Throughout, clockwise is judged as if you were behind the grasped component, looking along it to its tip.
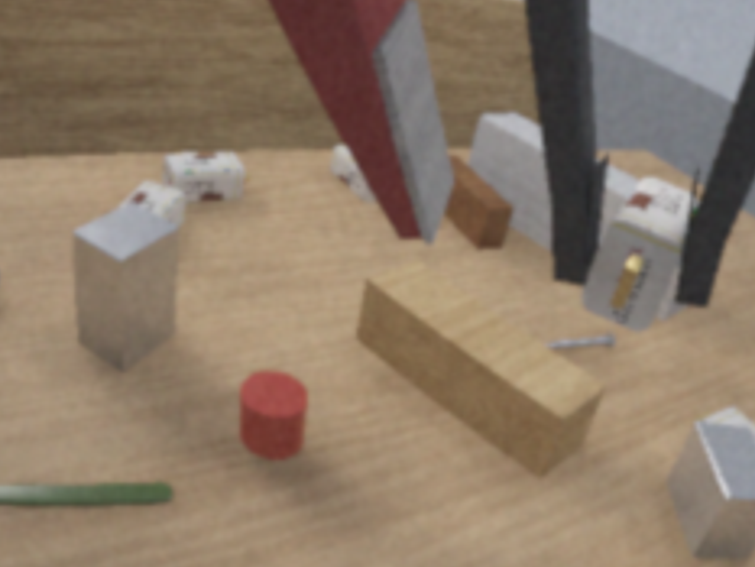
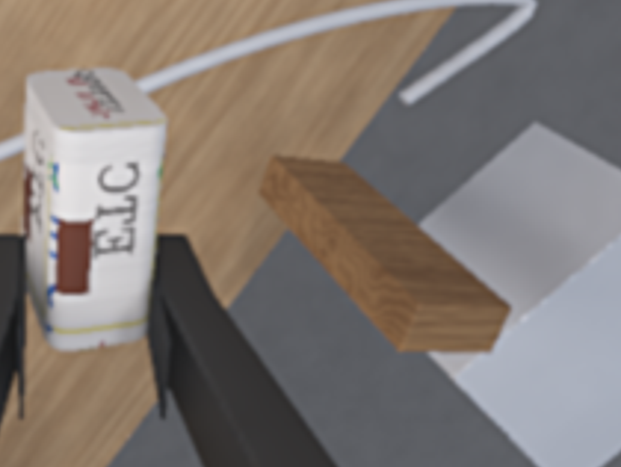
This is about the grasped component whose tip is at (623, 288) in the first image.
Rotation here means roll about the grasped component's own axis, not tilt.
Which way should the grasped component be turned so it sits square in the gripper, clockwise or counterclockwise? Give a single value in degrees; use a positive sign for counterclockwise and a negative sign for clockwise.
-14
